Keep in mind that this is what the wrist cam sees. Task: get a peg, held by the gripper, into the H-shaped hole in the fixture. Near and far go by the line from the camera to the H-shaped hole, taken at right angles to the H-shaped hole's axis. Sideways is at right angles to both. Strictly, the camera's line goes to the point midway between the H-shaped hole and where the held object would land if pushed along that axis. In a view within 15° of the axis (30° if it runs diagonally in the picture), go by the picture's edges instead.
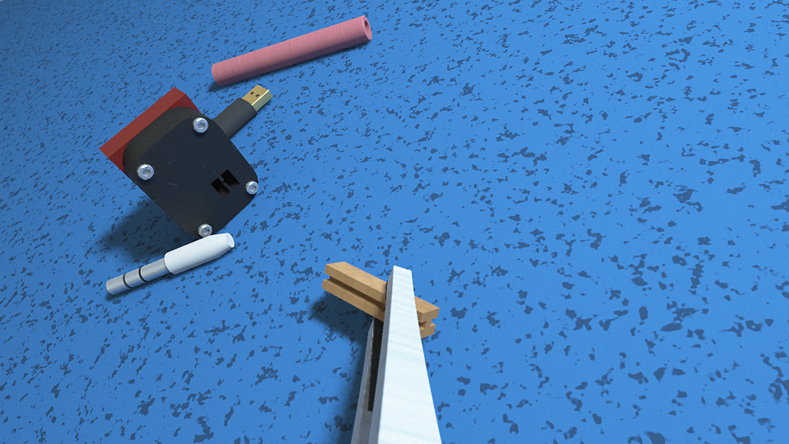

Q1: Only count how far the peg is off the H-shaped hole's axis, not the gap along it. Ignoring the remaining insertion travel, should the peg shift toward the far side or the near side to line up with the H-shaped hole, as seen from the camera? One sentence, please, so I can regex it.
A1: It should shift toward the near side.
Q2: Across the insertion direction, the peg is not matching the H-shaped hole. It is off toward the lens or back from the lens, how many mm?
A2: Back from the lens, 2 mm.
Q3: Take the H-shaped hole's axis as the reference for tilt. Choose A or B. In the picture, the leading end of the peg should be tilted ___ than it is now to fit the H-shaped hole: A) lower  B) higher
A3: B
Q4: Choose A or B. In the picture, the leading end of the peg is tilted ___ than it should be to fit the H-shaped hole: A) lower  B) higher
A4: A
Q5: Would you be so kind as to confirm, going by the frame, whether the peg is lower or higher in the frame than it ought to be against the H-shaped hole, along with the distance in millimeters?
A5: Lower, 2 mm
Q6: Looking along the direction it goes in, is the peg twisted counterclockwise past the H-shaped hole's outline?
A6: Yes.
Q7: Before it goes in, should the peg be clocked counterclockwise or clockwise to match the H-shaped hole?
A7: clockwise
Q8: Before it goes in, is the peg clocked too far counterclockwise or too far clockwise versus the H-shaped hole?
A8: counterclockwise
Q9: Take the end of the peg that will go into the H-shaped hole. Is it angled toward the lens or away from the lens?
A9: Toward the lens
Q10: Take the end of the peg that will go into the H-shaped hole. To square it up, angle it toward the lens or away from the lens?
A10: Away from the lens
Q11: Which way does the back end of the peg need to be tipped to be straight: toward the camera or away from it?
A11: The back end needs to be tipped toward the camera.
